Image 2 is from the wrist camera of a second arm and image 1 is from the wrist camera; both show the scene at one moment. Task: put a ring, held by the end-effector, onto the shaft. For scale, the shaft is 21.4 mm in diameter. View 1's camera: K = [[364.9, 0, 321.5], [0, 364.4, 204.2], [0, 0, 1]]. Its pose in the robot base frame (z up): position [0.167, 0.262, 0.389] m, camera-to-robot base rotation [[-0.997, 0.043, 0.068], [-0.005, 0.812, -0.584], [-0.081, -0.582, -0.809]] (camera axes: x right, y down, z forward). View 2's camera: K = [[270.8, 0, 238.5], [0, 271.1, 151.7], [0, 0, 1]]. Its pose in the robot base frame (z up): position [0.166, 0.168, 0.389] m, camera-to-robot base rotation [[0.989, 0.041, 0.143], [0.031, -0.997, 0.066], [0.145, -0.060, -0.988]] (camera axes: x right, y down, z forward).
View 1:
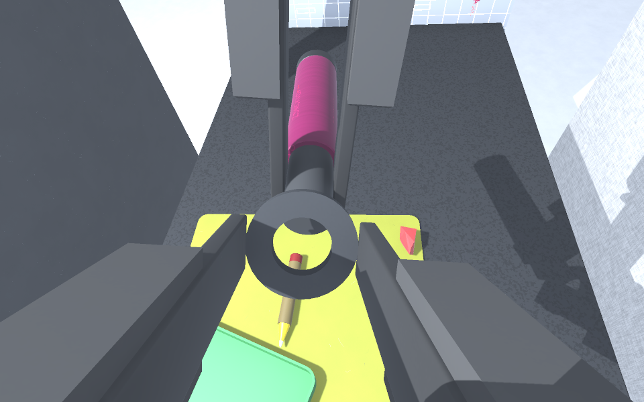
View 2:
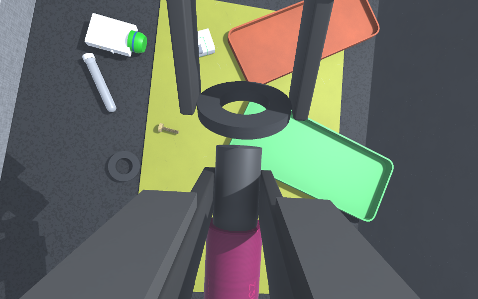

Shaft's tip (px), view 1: [307, 218]
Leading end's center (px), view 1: [302, 242]
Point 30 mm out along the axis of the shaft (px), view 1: [303, 280]
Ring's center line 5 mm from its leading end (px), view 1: [302, 246]
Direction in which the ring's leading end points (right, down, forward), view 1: [-0.03, -0.20, 0.98]
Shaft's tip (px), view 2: [239, 146]
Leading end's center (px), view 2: [243, 112]
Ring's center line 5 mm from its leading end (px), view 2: [244, 102]
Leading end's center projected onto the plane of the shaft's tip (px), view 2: [241, 147]
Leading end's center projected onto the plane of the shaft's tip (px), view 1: [304, 212]
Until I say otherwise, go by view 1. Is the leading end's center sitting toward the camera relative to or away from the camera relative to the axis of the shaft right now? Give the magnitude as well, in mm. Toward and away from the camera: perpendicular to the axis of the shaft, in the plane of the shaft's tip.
Toward, 3.3 mm
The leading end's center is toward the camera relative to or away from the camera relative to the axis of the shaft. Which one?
Toward
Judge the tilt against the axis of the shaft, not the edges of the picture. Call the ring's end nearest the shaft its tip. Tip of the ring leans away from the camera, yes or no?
Yes
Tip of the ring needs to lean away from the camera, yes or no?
No
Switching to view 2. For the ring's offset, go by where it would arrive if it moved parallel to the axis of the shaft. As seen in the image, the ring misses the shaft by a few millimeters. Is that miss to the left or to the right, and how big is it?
To the right, 1.3 mm
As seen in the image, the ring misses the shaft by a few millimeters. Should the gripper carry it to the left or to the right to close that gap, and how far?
To the left, 1.3 mm
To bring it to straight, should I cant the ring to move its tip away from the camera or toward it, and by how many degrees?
Tip toward the camera, 34°
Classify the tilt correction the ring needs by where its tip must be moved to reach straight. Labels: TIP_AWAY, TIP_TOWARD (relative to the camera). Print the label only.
TIP_TOWARD
